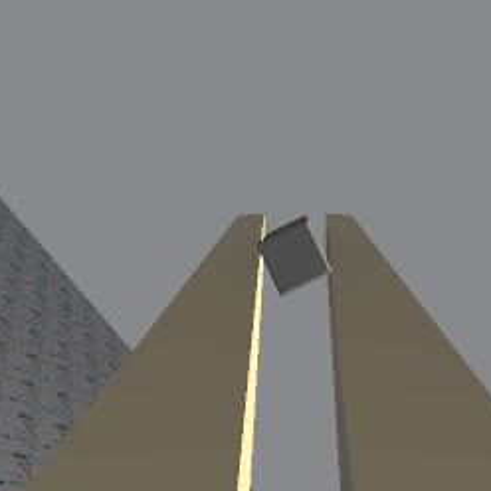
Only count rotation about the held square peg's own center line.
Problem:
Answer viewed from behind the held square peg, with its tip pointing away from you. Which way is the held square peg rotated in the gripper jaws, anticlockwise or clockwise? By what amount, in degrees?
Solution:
26 degrees anticlockwise
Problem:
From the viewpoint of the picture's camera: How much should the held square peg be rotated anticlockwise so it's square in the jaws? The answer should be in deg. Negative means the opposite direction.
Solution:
-26
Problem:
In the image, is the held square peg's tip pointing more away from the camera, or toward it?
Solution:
away
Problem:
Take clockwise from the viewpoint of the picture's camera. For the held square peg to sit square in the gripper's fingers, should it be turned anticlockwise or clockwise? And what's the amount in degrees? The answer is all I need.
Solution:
26 degrees clockwise
